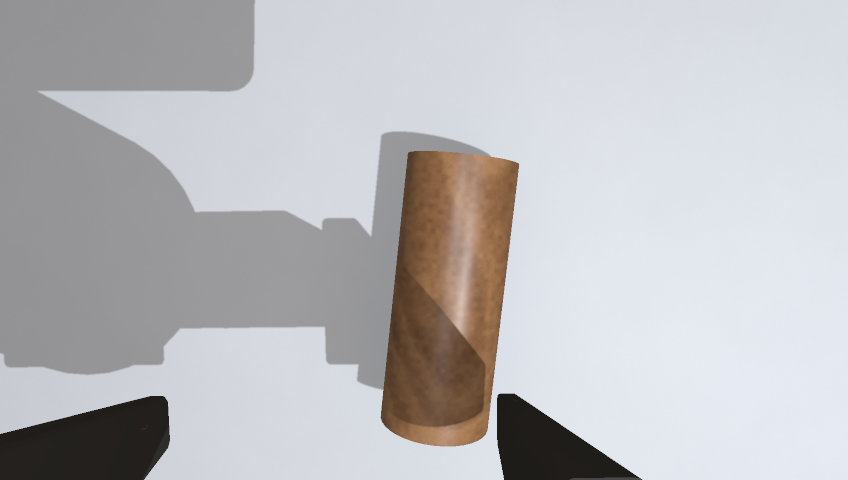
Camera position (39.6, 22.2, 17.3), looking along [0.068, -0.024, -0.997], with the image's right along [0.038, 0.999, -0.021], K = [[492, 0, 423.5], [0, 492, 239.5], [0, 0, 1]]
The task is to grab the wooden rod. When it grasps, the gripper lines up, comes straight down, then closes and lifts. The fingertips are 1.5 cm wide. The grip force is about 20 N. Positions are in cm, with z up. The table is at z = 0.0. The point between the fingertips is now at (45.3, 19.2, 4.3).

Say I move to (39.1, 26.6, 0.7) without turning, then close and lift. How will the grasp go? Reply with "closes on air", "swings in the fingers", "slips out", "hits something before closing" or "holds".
hits something before closing

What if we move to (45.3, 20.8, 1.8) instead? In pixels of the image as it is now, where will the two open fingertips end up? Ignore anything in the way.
(258, 384) and (536, 382)

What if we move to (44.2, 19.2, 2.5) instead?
(197, 361) and (488, 358)

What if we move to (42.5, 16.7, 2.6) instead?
(110, 311) and (404, 307)
